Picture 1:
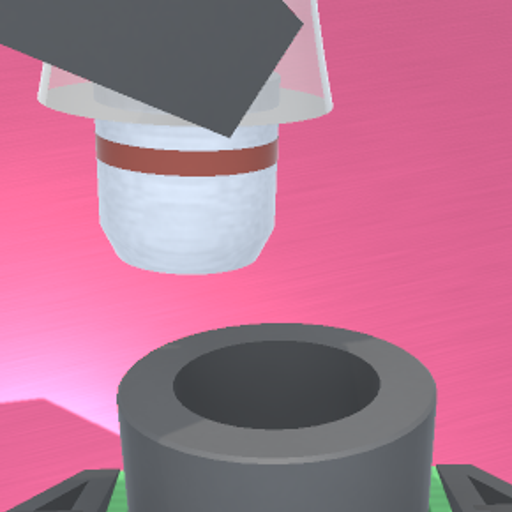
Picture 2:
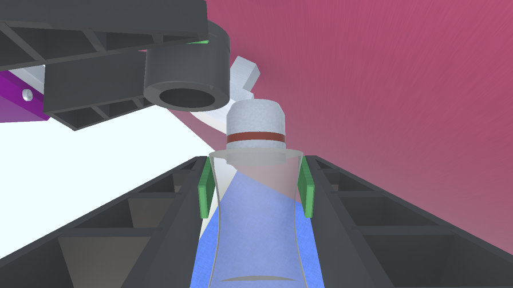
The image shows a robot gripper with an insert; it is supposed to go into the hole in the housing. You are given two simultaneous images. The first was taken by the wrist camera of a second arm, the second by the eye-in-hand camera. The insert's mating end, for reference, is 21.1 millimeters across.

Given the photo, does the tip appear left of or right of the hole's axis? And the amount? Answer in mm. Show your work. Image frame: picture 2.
Tip at (255,106), hole at (187,98)
Gap along the axis ≈ 5.7 mm
Pushed straight in, it lands at (255,91)
Its miss has a component of 67.5 px right
Scale that way ≈ 2.65 px/mm
Offset = 67.5 / 2.65 = 25.5 mm
So: right, 25.5 mm
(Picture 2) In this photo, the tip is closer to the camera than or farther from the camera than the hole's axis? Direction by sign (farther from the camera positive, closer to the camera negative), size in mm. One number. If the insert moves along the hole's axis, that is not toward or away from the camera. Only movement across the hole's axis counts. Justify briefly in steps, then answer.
Picture 2: tip at (255,106), hole at (187,98)
Picture 1: tip at (187,252), hole at (276,380)
Let g be the gap along the axis, d the offset away from picture 2's camera, and s the offset to the right in picture 2
s ≈ 25.5 mm
In picture 2 it looks 0.8 mm out along the axis: 0.94 g + 0.35 d - 0.04 s = 0.8
In picture 1 it looks -10.7 mm across the axis (right is positive): 1.0 d - 0.01 s = -10.7
Solving: g = 5.8 mm, d = -10.4 mm
So: -10.4
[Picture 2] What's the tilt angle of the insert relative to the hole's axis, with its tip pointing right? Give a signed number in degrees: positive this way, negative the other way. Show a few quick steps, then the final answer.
Tip at (255,106)
50 mm back along its center line: (257,248)
If it were straight, that would be at (256,249)
The difference has a component of 1.8 px right
At about 2.97 px/mm, that's 1.8 / 2.97 = 0.6 mm
Its rear end leans asin(0.6 / 50) = 1° that way, so its tip points left
So: -1
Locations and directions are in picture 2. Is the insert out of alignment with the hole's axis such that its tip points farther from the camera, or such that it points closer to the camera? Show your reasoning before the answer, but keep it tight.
If it were straight, the insert would be seen about 71° from end-on
It's seen about 74° from end-on
Its rear end leans 74 - 71 = 3° farther from the camera, so its tip points closer to the camera
So: closer
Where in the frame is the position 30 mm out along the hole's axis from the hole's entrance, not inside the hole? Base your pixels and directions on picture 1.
(272,71)
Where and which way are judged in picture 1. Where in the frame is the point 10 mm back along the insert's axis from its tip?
(187,169)
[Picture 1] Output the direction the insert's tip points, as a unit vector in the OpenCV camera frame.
[-0.04, 0.88, 0.47]
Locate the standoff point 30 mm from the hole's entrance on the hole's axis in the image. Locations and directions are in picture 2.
(184,175)
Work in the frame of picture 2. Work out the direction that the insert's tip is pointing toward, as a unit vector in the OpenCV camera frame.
[-0.01, -0.99, 0.16]
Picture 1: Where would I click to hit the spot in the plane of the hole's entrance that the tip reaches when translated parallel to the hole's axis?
(190,296)
